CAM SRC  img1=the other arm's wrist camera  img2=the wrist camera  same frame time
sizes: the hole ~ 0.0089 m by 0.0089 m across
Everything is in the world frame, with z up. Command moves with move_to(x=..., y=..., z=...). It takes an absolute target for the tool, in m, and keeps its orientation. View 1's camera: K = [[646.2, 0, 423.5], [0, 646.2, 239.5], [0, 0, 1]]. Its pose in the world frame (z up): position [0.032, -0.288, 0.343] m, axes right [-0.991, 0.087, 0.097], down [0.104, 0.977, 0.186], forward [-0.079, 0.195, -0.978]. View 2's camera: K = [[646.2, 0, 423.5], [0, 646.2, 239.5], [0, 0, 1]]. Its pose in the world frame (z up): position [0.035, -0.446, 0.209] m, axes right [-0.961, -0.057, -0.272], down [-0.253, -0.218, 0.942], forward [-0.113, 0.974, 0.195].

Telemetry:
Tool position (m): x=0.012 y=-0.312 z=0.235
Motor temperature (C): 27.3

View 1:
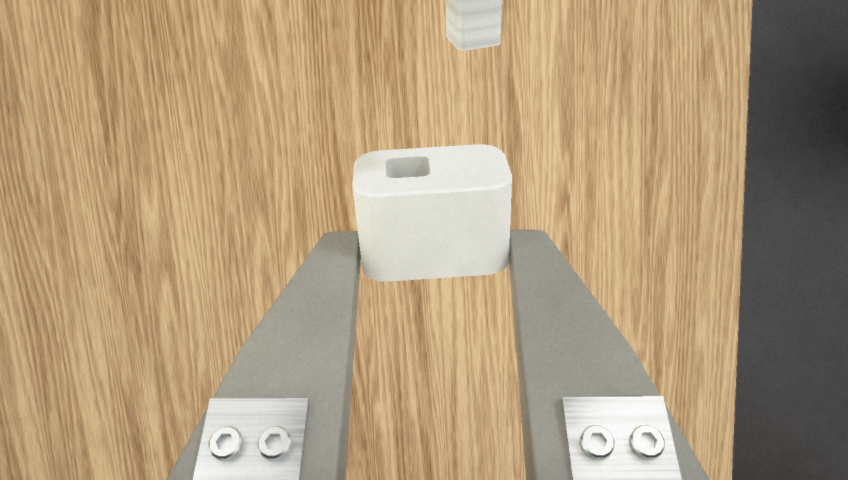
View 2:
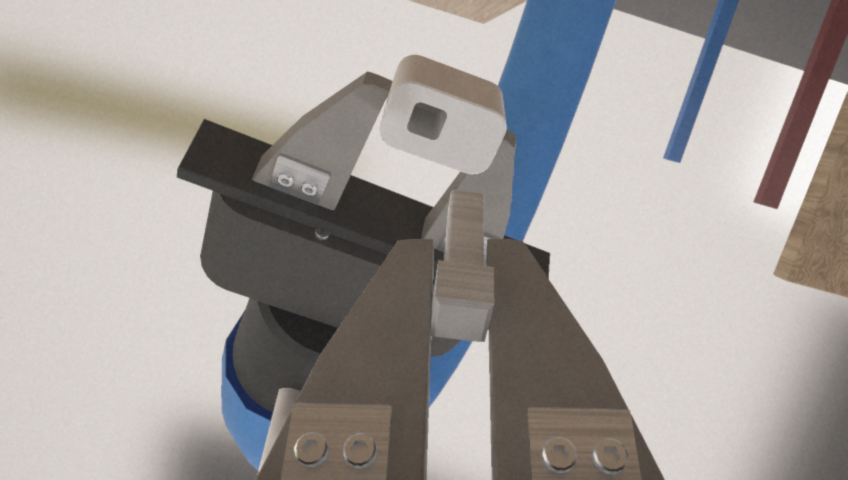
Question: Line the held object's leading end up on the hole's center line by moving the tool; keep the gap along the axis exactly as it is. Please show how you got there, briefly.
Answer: Now at x=0.012 y=-0.312 z=0.235
Move by x=0.012 y=-0.002 z=-0.005
x: 0.012 + 0.012 = 0.024
y: -0.312 - 0.002 = -0.314
z: 0.235 - 0.005 = 0.230
Answer: move_to(x=0.024, y=-0.314, z=0.230)

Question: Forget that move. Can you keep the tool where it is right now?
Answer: move_to(x=0.012, y=-0.312, z=0.235)
